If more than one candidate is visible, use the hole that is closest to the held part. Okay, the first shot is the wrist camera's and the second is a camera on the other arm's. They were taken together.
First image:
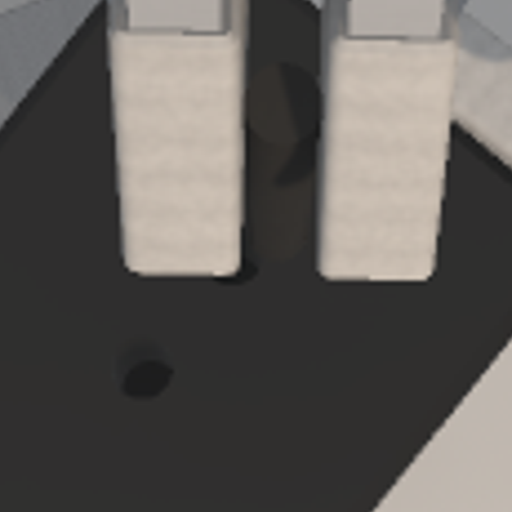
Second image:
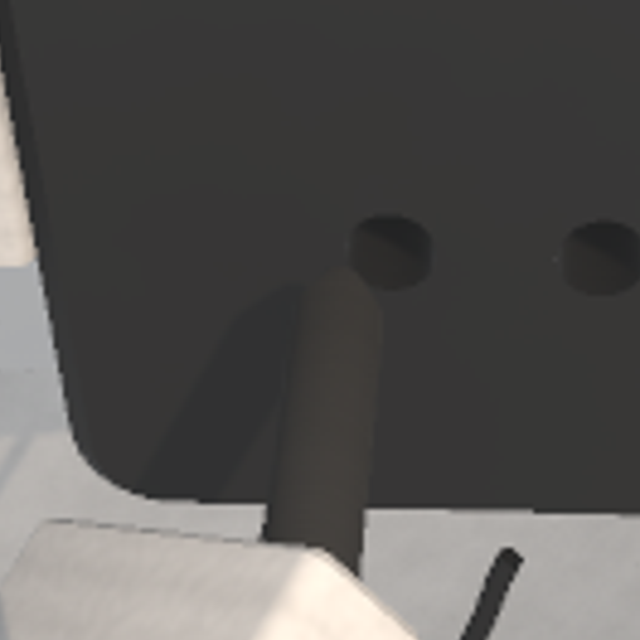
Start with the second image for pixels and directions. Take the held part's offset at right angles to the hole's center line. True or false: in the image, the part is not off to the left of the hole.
False

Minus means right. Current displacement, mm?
3 mm

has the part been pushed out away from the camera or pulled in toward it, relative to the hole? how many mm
pulled in toward the camera, 3 mm

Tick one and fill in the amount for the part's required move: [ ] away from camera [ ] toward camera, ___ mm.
Away from camera, 3 mm

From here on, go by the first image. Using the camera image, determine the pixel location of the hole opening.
(232, 254)

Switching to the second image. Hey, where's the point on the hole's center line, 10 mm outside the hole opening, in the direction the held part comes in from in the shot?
(381, 374)

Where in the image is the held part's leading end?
(341, 282)

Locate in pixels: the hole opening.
(390, 253)

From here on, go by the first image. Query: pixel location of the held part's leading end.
(276, 238)

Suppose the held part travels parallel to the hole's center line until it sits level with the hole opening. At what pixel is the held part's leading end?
(276, 254)

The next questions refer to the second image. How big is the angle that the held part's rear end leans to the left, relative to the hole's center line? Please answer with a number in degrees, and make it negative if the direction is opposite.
1

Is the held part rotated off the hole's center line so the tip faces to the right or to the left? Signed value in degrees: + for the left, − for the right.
-1

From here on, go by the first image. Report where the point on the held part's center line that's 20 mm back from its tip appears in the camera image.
(280, 170)

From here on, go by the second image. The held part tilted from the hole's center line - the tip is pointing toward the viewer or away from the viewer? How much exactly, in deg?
0°

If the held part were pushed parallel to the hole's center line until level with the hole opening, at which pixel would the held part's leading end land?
(348, 209)

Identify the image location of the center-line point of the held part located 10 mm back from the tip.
(326, 411)
